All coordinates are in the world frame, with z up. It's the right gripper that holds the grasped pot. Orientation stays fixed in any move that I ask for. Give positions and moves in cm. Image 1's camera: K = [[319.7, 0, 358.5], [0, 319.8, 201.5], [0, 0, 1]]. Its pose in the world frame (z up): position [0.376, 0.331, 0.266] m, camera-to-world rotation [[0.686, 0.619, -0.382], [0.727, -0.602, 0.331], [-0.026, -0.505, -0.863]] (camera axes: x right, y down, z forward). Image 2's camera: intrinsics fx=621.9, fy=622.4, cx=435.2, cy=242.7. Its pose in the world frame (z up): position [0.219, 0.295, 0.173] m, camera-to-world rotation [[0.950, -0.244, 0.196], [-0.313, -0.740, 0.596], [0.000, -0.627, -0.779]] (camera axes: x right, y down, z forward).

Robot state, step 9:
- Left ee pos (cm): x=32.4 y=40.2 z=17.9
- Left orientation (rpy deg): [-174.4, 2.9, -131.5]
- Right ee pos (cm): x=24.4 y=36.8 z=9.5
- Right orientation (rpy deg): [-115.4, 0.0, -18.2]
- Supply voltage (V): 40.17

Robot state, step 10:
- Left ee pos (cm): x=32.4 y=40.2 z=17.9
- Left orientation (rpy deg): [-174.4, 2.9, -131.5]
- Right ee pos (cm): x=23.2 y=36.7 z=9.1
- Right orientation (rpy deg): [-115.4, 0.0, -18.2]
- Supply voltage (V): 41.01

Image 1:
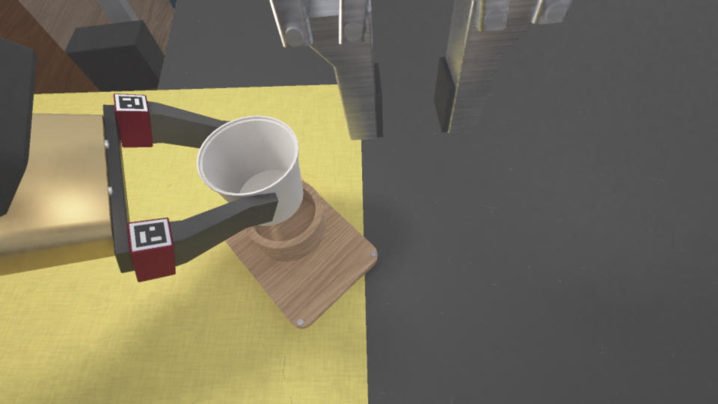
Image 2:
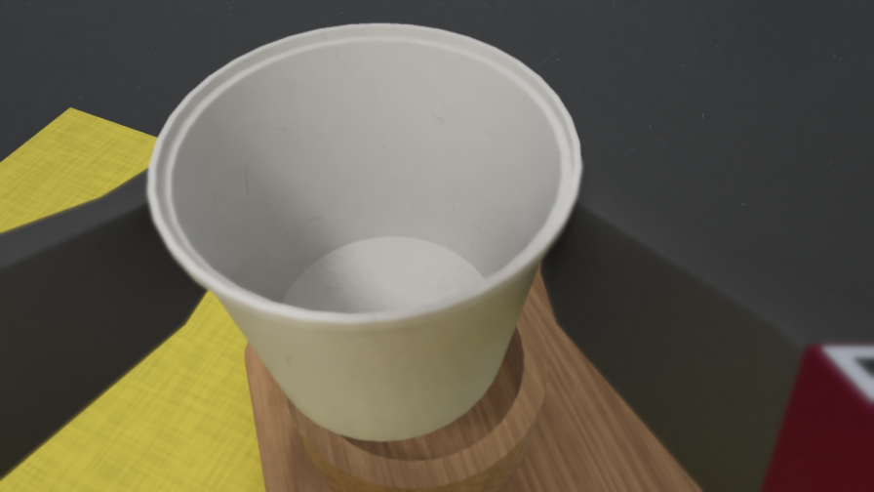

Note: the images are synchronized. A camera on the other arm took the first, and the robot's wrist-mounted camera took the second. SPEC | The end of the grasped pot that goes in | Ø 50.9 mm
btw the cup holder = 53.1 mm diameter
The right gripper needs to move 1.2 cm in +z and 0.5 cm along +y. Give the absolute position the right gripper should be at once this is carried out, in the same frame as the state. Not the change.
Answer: x=23.2 y=37.2 z=10.3
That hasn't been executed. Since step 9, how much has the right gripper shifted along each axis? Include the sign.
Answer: x=-1.2 y=-0.1 z=-0.4
